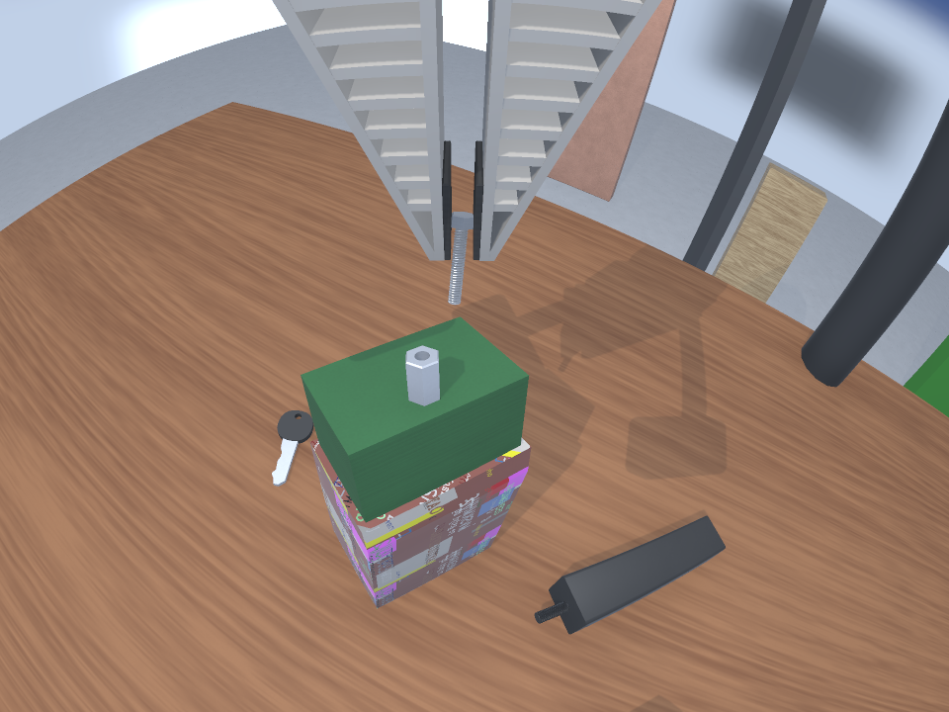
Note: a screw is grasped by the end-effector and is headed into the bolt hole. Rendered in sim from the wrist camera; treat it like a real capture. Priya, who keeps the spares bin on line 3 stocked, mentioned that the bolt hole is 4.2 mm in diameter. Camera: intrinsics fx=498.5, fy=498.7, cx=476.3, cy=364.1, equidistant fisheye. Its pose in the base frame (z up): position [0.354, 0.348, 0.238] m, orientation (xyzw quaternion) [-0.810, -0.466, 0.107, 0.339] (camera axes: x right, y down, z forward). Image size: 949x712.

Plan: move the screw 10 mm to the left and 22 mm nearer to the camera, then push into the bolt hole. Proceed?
No. Tilt the screw's tail end 6° to the left and 8° nearer to the camera, pivoting on its tip. Then make that move, and slide it straight in.

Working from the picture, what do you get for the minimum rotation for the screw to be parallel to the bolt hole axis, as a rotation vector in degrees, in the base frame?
[9, 4, 2]

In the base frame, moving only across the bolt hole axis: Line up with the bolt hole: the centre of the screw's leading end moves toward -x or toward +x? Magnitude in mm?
14 mm +x

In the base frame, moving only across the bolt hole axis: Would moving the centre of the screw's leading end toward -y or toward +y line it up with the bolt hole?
-y

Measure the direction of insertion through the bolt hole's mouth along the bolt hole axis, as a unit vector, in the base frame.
[0.22, 0.00, -0.98]
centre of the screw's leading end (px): [454, 302]
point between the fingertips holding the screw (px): [462, 237]
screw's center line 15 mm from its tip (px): [458, 255]
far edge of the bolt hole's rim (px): [422, 351]
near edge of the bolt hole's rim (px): [422, 360]
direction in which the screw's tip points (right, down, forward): [-0.11, 0.86, 0.50]
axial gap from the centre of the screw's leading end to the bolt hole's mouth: 3 mm
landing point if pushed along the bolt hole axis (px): [454, 310]
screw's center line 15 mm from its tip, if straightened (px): [454, 258]
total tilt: 10°
